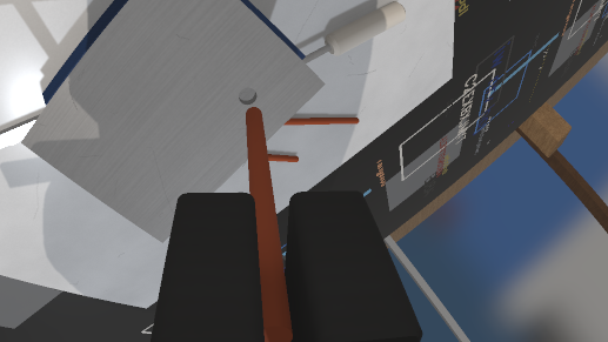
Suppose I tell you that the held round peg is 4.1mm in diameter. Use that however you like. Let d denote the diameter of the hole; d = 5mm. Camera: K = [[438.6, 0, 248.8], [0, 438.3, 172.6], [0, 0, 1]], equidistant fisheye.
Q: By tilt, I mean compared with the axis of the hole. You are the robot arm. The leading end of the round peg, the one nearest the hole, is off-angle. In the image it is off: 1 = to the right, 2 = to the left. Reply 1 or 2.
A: 1
